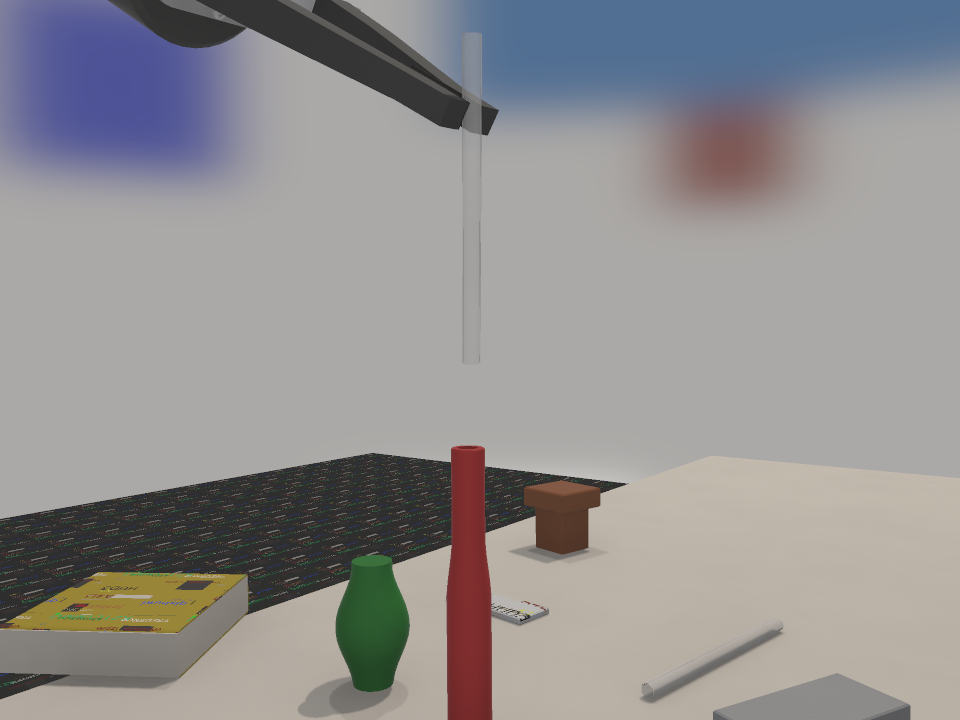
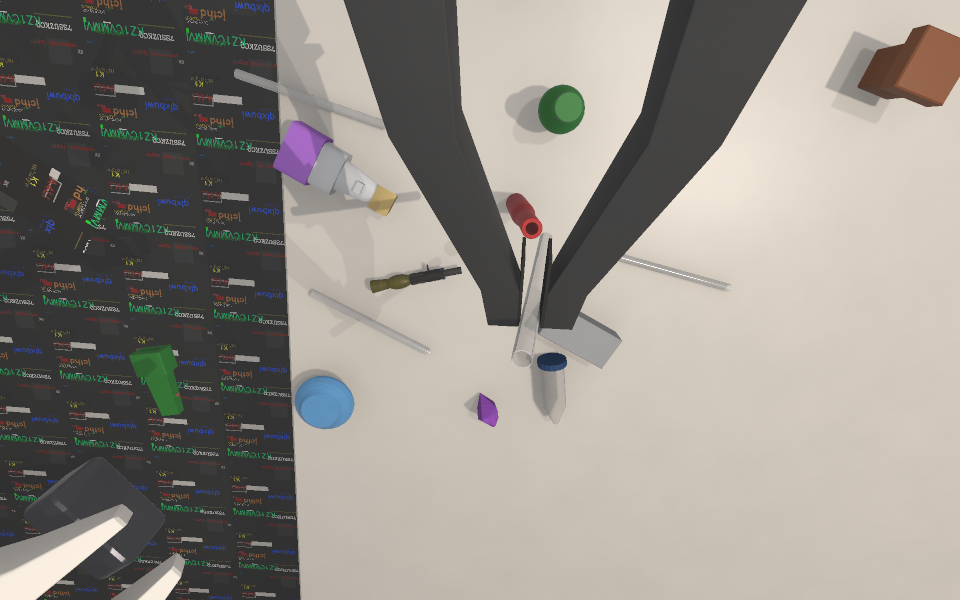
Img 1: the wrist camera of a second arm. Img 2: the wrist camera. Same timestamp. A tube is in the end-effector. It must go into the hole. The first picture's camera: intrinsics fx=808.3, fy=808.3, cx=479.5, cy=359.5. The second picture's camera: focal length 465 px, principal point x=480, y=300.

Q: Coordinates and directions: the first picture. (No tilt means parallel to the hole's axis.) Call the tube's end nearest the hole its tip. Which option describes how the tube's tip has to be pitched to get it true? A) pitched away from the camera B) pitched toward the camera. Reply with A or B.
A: B

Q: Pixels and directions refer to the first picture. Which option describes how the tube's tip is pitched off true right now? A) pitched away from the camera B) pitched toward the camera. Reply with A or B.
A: A

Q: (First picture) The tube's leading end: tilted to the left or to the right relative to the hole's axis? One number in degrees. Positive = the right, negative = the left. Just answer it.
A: 0

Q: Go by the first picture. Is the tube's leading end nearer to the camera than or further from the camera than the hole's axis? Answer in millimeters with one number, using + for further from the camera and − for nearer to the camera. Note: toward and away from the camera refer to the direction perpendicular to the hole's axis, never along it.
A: +3

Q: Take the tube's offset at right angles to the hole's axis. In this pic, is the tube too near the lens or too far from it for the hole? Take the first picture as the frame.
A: Too far
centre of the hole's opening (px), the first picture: x=467, y=447
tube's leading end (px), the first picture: x=471, y=362
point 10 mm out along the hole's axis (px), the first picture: x=467, y=419
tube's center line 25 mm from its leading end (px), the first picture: x=471, y=292
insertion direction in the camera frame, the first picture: [0.01, 1.00, 0.04]
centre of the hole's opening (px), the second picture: x=532, y=228
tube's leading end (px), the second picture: x=546, y=238
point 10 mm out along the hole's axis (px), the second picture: x=534, y=231
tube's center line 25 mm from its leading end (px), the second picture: x=542, y=256
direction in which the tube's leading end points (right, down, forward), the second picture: [0.19, -0.44, 0.88]
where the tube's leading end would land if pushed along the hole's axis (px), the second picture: x=538, y=227
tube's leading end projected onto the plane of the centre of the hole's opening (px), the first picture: x=472, y=446

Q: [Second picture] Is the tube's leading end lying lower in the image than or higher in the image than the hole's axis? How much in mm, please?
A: 0 mm
